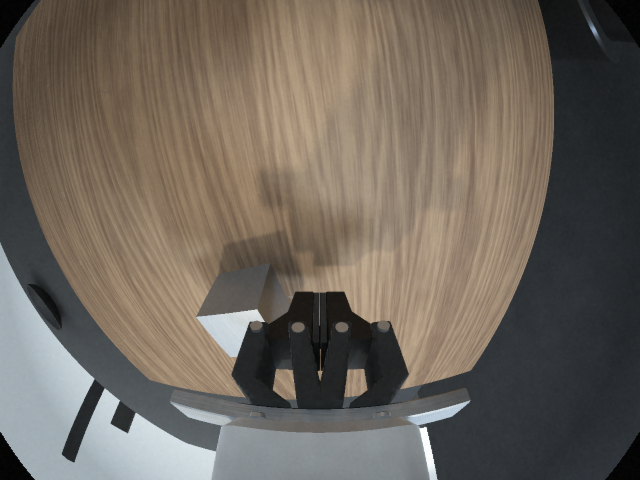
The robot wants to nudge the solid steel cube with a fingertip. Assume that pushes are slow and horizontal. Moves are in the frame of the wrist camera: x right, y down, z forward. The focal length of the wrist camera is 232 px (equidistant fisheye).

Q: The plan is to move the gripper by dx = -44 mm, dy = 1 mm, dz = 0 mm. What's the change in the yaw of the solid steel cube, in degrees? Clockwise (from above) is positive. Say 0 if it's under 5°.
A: -36

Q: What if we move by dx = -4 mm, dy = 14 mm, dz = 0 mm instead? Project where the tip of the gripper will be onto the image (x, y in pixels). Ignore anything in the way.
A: (311, 337)

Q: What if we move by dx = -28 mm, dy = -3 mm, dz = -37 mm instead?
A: (232, 330)

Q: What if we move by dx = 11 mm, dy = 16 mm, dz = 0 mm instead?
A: (342, 341)

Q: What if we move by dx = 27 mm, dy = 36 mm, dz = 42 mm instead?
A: (359, 340)

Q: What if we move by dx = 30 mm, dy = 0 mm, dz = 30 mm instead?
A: (370, 293)

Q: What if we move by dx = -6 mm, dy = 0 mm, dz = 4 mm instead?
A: (306, 307)

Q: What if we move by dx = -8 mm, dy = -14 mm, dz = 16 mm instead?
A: (305, 274)
